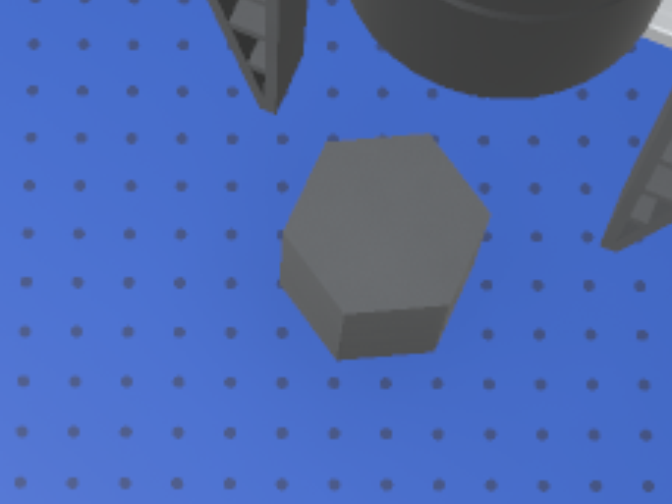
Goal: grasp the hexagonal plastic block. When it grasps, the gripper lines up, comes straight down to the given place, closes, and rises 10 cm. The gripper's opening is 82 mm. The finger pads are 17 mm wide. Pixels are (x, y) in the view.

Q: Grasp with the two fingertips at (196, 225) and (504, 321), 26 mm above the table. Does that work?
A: Yes
